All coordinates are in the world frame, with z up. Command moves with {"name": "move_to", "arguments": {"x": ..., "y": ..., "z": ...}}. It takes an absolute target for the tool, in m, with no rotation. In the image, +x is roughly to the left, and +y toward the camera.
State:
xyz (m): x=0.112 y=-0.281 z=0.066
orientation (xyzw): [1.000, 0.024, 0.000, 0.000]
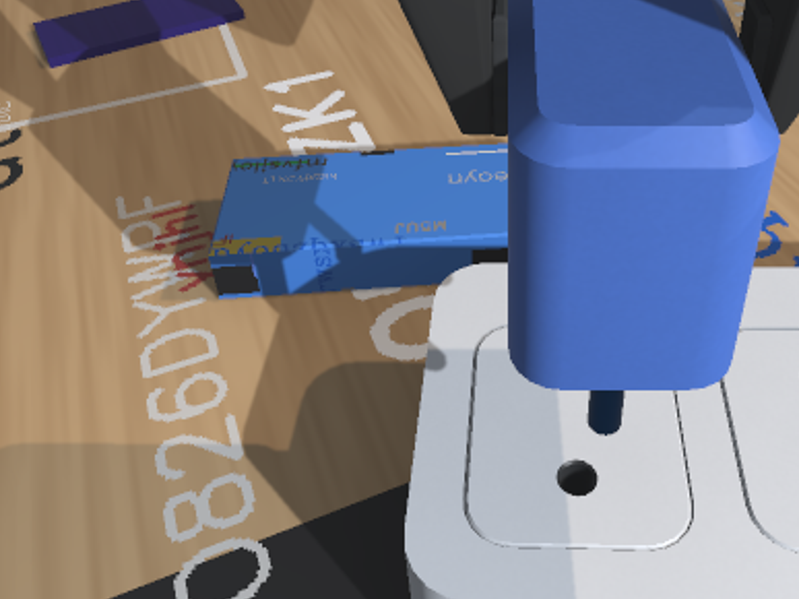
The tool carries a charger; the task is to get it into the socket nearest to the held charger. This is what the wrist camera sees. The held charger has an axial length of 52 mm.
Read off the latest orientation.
[1.000, 0.024, 0.000, 0.000]

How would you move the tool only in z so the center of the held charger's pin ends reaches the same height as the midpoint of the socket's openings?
{"name": "move_to", "arguments": {"x": 0.112, "y": -0.281, "z": 0.047}}
